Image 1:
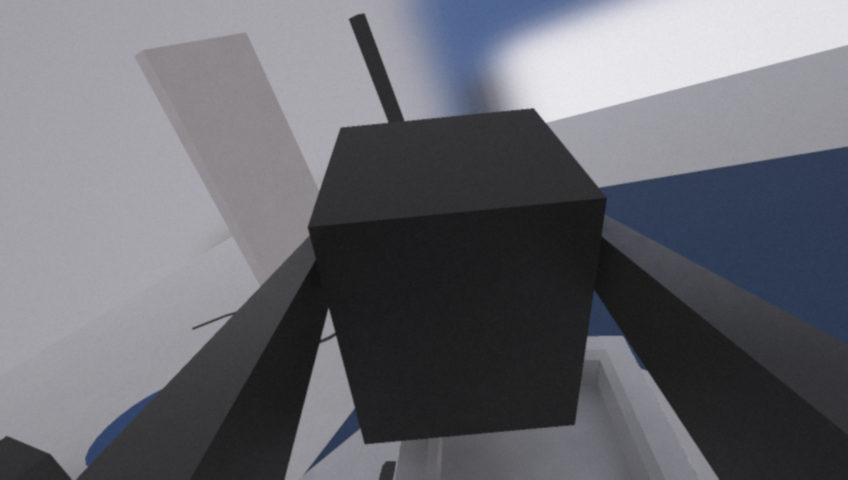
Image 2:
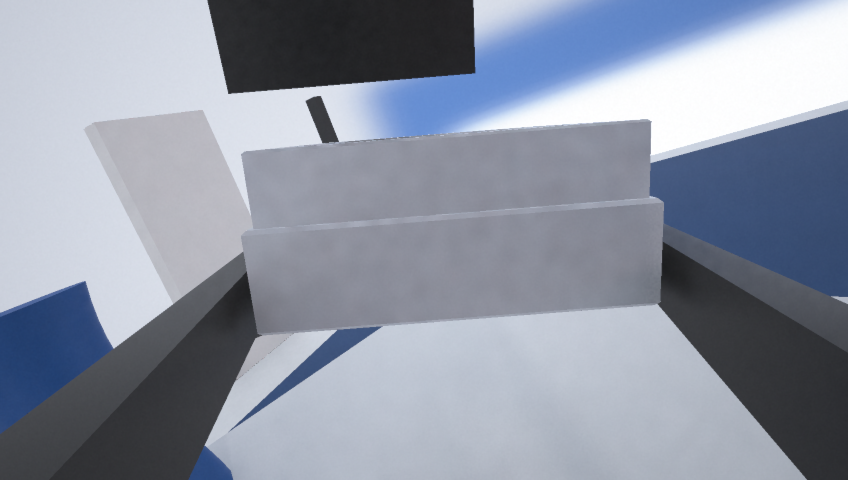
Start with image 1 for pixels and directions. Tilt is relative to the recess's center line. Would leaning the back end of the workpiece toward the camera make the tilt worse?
Yes

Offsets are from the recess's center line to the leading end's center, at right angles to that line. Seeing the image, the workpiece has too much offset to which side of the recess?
The left

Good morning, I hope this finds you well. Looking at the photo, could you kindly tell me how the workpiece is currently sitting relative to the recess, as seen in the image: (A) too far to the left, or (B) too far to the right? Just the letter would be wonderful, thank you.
A

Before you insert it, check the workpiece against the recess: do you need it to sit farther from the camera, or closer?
Closer

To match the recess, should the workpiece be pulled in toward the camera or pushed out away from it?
Pulled in

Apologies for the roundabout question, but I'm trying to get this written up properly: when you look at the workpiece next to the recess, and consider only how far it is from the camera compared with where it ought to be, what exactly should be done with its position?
Move it closer to the camera

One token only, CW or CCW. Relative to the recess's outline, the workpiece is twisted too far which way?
CCW

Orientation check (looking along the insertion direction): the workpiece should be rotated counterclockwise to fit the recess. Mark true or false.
False

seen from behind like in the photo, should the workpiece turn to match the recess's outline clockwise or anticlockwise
clockwise
